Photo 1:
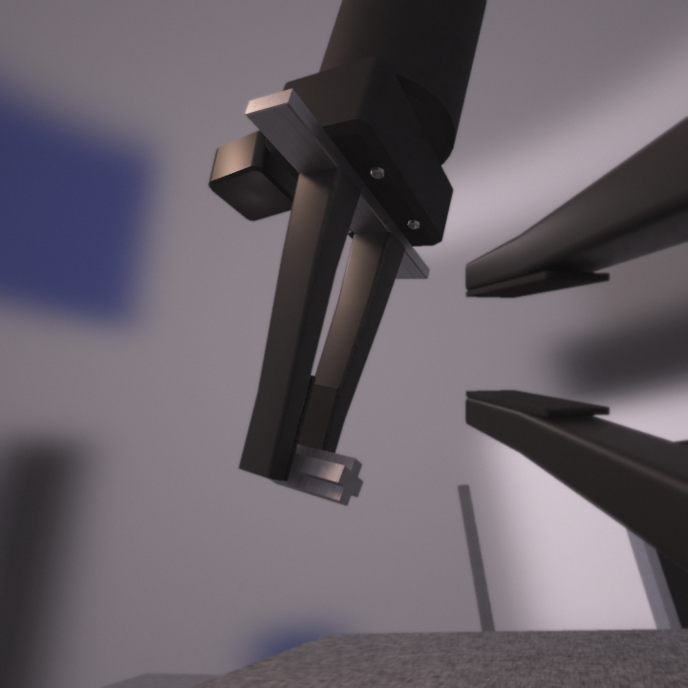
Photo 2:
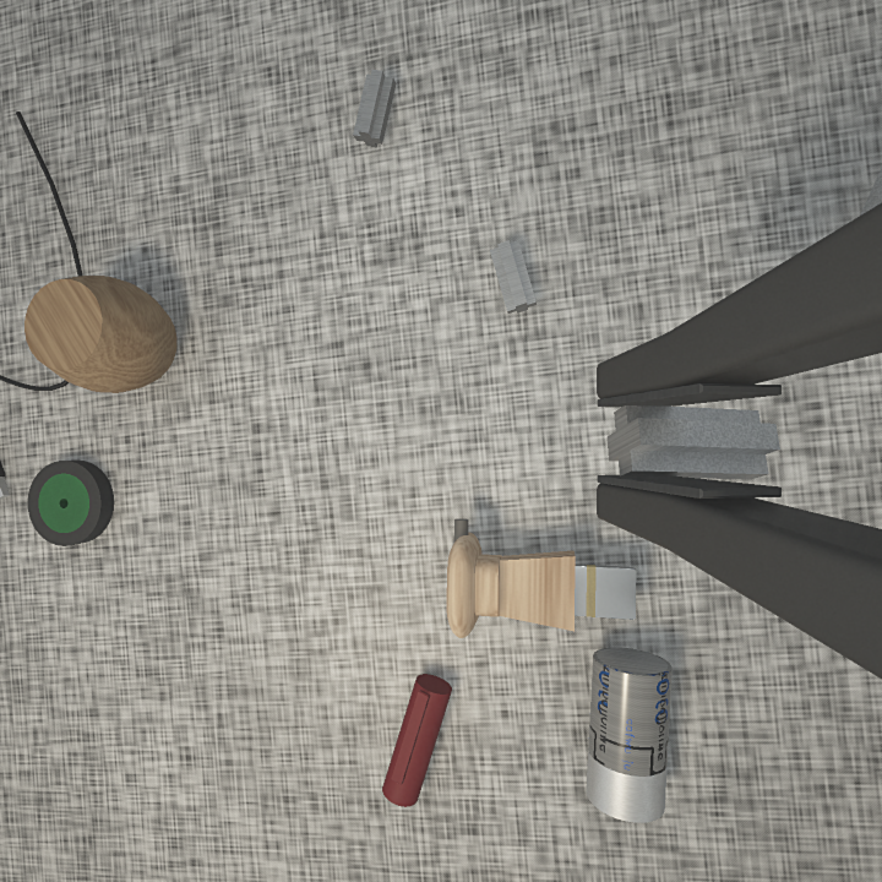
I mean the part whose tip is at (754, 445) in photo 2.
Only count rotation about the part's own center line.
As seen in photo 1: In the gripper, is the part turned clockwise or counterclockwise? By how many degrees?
clockwise, 15 deg
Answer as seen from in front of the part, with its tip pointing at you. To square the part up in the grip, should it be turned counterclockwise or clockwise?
counterclockwise
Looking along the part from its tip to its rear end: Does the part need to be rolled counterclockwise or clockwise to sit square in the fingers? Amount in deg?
counterclockwise, 15 deg
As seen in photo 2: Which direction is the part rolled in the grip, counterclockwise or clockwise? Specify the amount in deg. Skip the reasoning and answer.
counterclockwise, 15 deg
